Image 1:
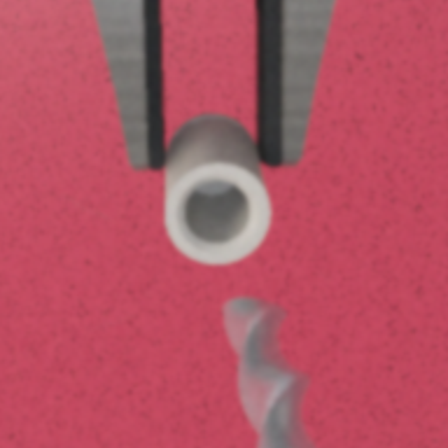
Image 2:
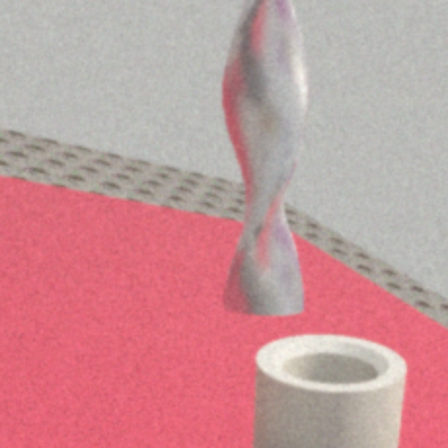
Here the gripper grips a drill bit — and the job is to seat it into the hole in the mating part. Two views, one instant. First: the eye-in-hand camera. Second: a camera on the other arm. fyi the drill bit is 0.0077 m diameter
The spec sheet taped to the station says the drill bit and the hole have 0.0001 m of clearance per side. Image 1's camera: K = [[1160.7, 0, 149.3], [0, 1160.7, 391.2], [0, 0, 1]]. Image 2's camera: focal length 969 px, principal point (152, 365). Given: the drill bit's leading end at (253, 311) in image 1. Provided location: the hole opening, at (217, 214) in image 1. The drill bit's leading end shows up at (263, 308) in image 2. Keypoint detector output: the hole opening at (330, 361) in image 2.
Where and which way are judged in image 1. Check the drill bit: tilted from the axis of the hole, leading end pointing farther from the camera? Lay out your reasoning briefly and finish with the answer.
If it were straight, the drill bit would be seen about 24° from end-on
It's seen about 23° from end-on
Its rear end leans 24 - 23 = 1° closer to the camera, so its leading end points farther from the camera
Answer: Yes

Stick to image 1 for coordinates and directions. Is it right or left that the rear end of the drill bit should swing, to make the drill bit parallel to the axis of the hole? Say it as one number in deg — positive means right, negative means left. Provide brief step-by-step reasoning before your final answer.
Leading end at (253, 311)
30 mm back along its center line: (284, 422)
If it were straight, that would be at (273, 433)
The difference has a component of 12.8 px right
At about 10.07 px/mm, that's 12.8 / 10.07 = 1.3 mm
Its rear end leans asin(1.3 / 30) = 2° that way, so its leading end points left
Answer: -2

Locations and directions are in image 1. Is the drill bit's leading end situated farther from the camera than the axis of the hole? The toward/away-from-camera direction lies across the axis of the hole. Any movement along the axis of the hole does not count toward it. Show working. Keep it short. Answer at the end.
Image 1: leading end at (253, 311), hole at (217, 214)
Image 2: leading end at (263, 308), hole at (330, 361)
Let g be the gap along the axis, d the offset away from image 1's camera, and s the offset to the right in image 1
s ≈ 2.7 mm
In image 1 it looks 12.2 mm out along the axis: 0.33 g + 0.94 d - 0.03 s = 12.2
In image 2 it looks 4.5 mm out along the axis: 0.93 g + 0.36 d - 0.12 s = 4.5
Solving: g = 0.2 mm, d = 13.0 mm
Answer: Yes
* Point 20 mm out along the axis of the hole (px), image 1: (225, 279)
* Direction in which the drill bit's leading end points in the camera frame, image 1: [-0.02, -0.43, 0.90]
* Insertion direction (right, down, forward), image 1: [0.01, -0.47, 0.88]
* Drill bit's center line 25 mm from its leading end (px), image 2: (266, 35)
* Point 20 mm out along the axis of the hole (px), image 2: (349, 118)
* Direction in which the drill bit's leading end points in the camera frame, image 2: [0.04, 0.90, 0.42]
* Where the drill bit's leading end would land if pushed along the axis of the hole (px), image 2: (263, 311)
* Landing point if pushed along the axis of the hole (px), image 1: (253, 310)

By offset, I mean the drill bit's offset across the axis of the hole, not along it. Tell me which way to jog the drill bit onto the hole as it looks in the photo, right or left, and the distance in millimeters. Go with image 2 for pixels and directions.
Right, 6.2 millimeters

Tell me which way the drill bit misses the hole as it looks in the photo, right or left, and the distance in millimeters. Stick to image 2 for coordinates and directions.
Left, 6.2 millimeters
